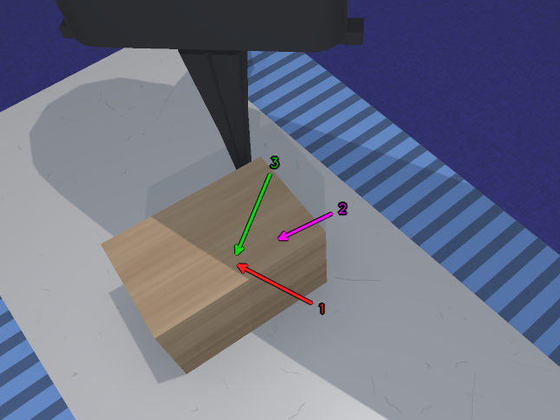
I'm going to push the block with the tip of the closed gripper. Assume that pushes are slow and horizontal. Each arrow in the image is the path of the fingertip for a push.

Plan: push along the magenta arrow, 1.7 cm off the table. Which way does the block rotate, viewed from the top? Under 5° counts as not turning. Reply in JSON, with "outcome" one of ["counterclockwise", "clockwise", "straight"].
{"outcome": "straight"}
